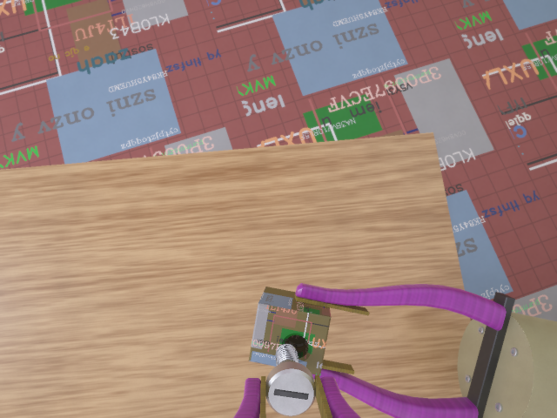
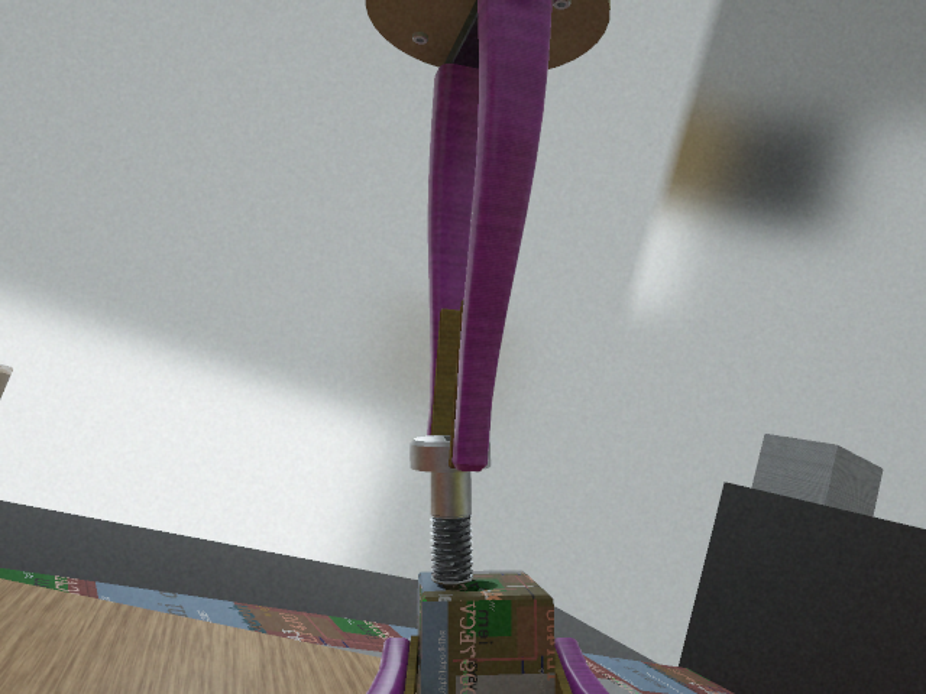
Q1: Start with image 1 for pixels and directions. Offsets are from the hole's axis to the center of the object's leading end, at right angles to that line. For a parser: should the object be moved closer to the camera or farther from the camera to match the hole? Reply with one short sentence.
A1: It should be moved closer to the camera.

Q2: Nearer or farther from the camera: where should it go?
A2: nearer

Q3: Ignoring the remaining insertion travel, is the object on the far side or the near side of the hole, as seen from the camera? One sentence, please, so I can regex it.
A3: It is on the far side.

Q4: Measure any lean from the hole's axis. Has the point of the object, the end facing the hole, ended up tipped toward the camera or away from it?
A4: Toward the camera

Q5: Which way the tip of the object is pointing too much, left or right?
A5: It points too much to the left.

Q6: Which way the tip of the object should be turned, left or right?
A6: It should be turned to the right.

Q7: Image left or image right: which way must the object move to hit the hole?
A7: Image right

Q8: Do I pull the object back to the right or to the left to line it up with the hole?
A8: right

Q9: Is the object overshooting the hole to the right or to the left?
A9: left
